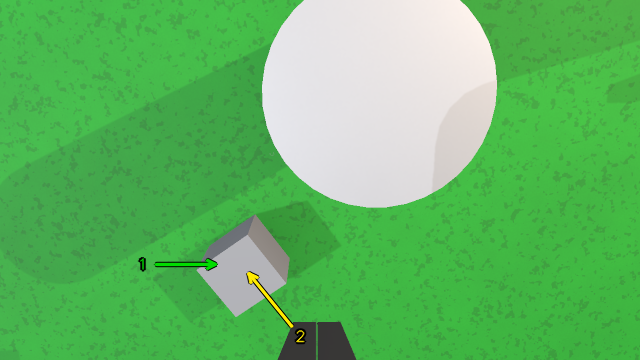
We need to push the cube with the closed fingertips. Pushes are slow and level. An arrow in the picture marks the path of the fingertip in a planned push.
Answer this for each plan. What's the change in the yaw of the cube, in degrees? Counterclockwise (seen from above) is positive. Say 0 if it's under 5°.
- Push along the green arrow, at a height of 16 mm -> -7
